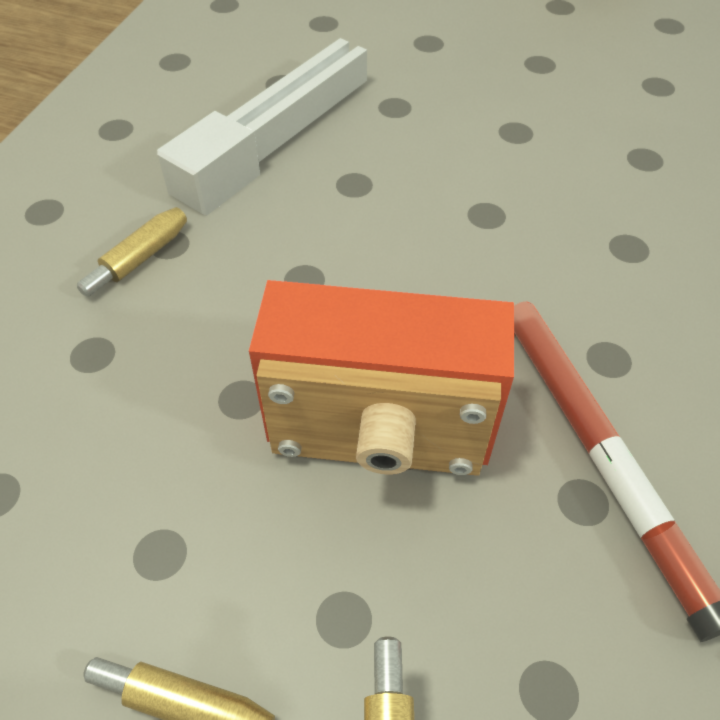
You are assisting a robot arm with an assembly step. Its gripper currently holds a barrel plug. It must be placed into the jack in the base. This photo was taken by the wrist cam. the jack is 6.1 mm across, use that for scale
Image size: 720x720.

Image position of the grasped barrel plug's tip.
[387, 639]
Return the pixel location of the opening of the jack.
[383, 461]
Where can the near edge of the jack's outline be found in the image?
[384, 455]
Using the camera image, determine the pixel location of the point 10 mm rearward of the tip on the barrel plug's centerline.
[388, 693]
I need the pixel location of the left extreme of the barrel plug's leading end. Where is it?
[378, 639]
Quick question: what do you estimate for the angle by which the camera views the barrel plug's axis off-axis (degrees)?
75 degrees
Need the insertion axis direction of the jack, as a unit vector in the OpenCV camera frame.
[0.12, -0.80, 0.59]
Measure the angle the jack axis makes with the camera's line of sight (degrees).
62 degrees
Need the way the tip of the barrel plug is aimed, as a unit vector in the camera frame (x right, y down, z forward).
[0.00, -0.81, 0.59]
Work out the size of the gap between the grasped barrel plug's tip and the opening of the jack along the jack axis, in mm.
39.5 mm
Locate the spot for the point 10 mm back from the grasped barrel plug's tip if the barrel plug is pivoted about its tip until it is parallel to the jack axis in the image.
[382, 692]
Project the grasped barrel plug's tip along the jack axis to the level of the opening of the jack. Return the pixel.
[404, 463]
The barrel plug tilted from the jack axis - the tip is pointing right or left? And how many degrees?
Left, 7 degrees
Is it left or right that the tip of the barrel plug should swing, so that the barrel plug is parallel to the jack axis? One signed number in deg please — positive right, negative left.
7
